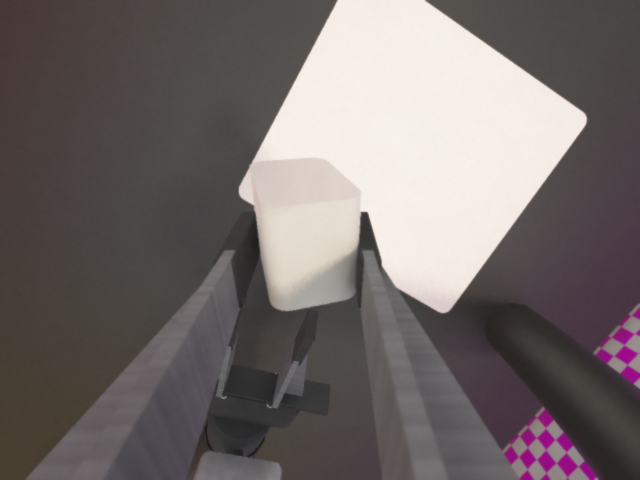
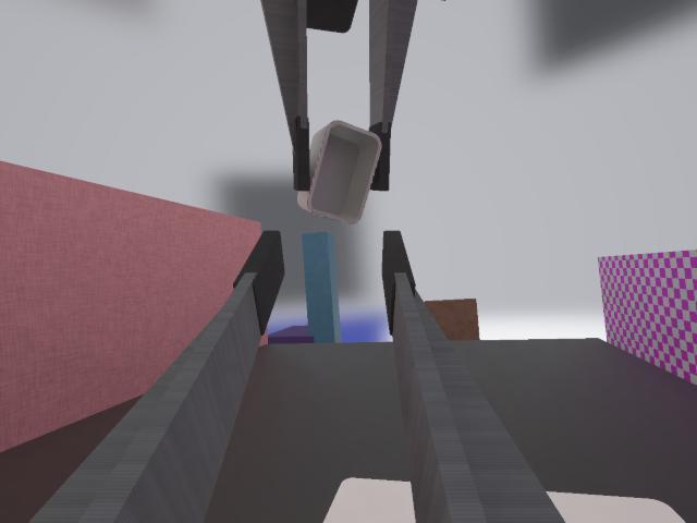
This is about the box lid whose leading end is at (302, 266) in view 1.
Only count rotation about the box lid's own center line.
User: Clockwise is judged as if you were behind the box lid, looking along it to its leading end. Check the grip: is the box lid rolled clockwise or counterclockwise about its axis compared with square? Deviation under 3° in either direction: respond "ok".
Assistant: counterclockwise
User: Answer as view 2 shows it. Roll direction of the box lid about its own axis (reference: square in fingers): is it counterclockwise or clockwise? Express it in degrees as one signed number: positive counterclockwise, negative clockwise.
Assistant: -16.2
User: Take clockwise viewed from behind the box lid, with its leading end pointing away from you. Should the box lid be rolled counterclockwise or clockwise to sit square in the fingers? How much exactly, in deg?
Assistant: 16.2° clockwise
